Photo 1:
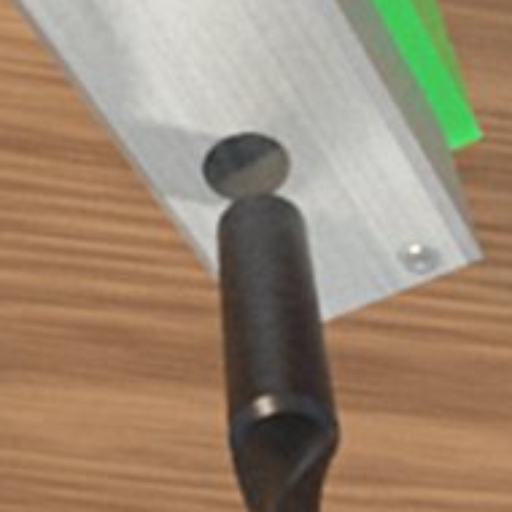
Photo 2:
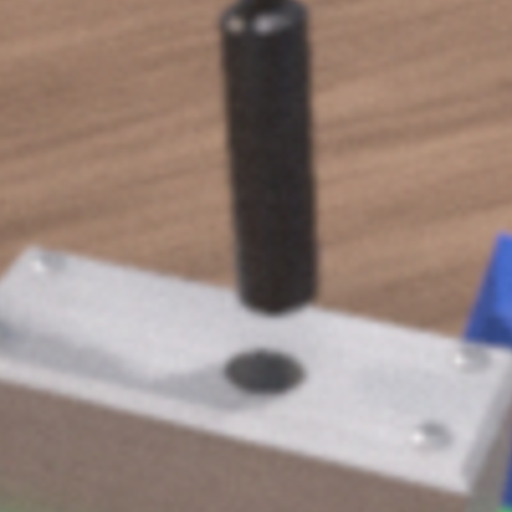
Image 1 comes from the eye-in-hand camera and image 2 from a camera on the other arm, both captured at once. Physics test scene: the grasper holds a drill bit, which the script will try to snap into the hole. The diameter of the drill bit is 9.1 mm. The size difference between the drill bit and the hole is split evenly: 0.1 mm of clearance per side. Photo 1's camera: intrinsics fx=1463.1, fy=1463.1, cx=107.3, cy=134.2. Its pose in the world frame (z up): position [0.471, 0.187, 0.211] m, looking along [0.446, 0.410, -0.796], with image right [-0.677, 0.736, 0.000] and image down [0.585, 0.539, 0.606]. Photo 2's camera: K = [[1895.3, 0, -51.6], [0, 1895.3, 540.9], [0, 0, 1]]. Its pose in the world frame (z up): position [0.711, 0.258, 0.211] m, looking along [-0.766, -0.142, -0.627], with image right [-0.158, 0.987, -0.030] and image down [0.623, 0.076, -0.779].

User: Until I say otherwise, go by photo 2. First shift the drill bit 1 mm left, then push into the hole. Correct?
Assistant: No. Tilt the drill bit's rear end 7.3° right and 4.9° to the near side, pivoting on its leading end. Then make that move, and slide it straight in.

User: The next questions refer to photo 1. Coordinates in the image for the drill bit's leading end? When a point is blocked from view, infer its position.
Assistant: [260, 227]

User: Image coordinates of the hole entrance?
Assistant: [246, 167]

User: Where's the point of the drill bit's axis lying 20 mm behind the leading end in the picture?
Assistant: [274, 349]

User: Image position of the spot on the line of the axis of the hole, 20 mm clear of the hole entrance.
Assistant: [262, 300]

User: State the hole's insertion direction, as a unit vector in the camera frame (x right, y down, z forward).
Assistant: [0.00, -0.61, 0.80]

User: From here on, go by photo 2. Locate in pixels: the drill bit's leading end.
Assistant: [278, 301]

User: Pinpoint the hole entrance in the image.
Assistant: [264, 371]

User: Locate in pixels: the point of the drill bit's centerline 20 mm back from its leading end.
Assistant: [269, 127]

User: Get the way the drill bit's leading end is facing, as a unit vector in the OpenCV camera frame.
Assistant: [0.14, 0.83, 0.53]

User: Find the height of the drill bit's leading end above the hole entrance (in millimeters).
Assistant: 9

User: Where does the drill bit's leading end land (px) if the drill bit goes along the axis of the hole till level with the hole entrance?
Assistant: [272, 371]

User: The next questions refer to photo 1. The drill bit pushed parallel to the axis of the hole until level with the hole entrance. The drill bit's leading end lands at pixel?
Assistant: [253, 170]
